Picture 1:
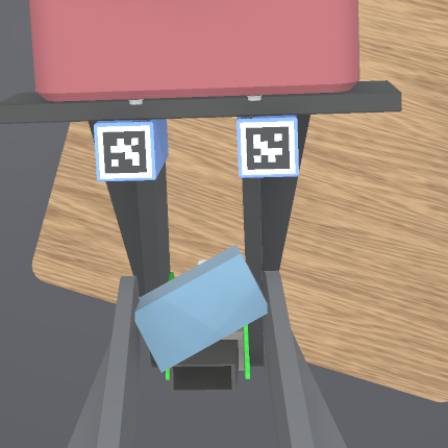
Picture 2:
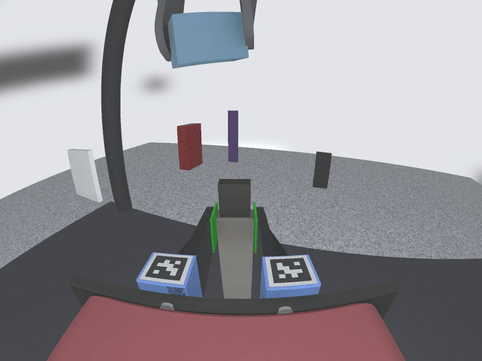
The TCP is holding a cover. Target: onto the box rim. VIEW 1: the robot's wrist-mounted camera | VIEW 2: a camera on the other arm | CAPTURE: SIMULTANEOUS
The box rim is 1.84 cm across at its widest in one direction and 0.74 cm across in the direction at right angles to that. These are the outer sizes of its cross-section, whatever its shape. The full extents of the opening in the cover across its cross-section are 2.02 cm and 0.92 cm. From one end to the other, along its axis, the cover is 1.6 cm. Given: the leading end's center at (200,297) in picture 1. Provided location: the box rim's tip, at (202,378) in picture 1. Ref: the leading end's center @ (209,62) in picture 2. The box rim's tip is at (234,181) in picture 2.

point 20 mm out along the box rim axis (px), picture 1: (195,406)
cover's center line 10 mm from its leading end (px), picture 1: (201,306)
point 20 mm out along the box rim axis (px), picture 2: (233,147)
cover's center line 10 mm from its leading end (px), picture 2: (206,33)
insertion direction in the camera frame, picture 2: [0.00, 0.91, 0.41]
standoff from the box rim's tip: 60.0 mm
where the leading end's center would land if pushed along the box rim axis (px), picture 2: (216,219)
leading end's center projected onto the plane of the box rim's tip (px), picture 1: (218,241)
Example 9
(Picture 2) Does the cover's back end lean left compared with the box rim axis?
yes
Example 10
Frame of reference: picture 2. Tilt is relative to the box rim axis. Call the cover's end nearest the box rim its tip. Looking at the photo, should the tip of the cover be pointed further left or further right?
It should be pointed further left.
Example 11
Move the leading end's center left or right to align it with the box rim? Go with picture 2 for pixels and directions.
right
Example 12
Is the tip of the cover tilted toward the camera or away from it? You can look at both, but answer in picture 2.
away
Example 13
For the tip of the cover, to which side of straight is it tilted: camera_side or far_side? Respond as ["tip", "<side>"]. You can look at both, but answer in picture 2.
["tip", "far_side"]
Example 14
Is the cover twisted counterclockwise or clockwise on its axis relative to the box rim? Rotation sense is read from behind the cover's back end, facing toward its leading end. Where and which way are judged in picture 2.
counterclockwise
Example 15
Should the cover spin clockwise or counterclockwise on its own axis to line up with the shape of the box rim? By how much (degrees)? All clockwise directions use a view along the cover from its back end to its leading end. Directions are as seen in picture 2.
27 degrees clockwise
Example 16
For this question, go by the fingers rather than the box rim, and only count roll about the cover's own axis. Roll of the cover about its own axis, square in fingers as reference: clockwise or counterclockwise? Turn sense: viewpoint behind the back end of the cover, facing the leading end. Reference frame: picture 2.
counterclockwise
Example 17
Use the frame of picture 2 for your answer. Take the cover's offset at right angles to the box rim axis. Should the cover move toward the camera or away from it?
away
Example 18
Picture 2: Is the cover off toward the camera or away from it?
toward
